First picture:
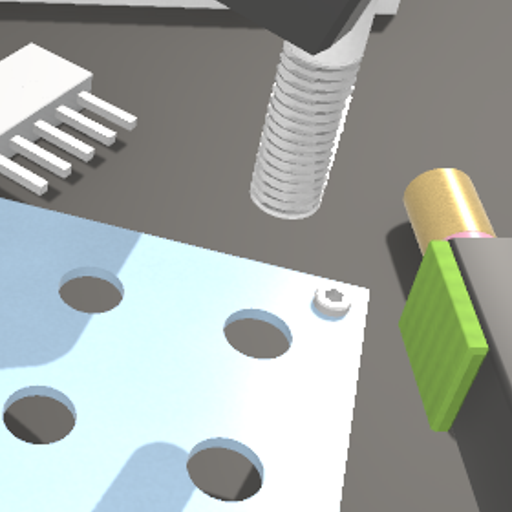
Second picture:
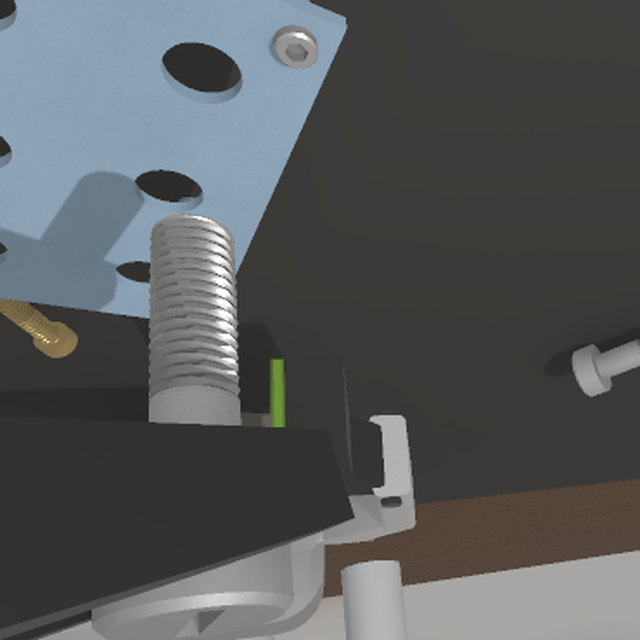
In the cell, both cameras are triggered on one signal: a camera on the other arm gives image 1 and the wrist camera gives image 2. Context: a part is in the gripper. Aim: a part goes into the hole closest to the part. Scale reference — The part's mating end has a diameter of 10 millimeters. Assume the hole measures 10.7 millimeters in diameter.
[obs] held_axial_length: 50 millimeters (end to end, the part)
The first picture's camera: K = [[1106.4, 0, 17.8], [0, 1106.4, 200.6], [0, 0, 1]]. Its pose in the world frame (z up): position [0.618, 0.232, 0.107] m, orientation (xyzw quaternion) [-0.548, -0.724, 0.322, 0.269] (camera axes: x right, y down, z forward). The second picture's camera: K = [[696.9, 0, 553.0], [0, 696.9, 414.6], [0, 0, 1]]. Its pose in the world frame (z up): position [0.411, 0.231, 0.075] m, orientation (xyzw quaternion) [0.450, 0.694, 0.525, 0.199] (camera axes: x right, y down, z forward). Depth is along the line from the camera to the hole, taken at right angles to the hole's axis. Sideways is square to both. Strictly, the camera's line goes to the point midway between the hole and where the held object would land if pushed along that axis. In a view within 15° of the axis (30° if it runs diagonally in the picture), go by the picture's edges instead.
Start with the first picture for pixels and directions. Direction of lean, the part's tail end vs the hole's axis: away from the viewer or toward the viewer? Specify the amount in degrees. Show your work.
Tip at [284, 197]
20 mm back along its center line: [315, 76]
If it were straight, that would be at [314, 77]
The difference has a component of 0.8 px away from the viewer
At about 4.25 px/mm, that's 0.8 / 4.25 = 0.2 mm
Its tail end leans asin(0.2 / 20) = 1° that way, so its tip points toward the viewer
Answer: 1° away

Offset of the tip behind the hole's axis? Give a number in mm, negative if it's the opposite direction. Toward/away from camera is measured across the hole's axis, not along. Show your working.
The first picture: tip at [284, 197], hole at [257, 333]
The second picture: tip at [193, 236], hole at [202, 74]
Let g be the gap along the axis, d the offset away from the first picture's camera, and s the offset to the right in the first picture
s ≈ -1.1 mm
In the first picture it looks 19.0 mm out along the axis: 0.71 g + 0.71 d = 19.0
In the second picture it looks 19.9 mm out along the axis: 0.67 g - 0.73 d + 0.16 s = 19.9
Solving: g = 28.3 mm, d = -1.5 mm
Answer: -1.5
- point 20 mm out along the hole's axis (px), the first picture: [282, 238]
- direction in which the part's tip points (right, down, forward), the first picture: [-0.04, 0.77, 0.64]
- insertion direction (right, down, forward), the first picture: [-0.04, 0.76, 0.65]
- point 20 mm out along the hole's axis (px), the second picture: [204, 181]
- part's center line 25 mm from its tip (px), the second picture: [195, 407]
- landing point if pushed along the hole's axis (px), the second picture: [192, 79]
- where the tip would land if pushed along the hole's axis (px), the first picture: [249, 338]

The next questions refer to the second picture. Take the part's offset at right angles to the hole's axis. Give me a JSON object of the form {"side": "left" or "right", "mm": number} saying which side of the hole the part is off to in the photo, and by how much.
{"side": "left", "mm": 1.4}

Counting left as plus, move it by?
-1.4 mm
